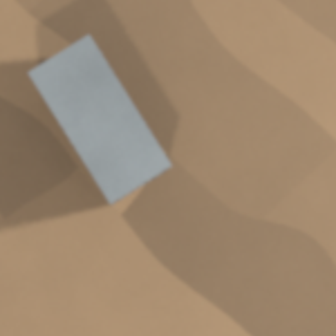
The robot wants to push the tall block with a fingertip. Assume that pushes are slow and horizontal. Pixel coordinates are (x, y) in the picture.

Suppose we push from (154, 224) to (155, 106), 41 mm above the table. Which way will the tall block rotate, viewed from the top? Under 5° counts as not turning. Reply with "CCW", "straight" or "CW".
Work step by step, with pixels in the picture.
In the picture, it goes mostly up.
The center of mass is at (101, 124).
The push's line passes right of the center of mass.
Pushing up, right of the center of mass, turns it counterclockwise.
Answer: CCW
